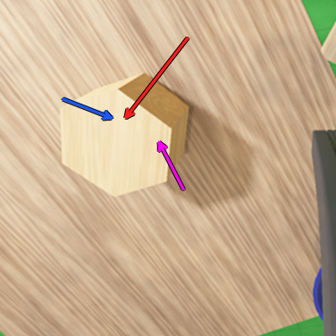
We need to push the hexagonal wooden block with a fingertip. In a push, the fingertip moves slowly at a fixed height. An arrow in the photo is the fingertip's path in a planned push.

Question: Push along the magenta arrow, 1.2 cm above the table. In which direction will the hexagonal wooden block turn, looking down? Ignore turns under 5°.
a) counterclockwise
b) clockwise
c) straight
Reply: a
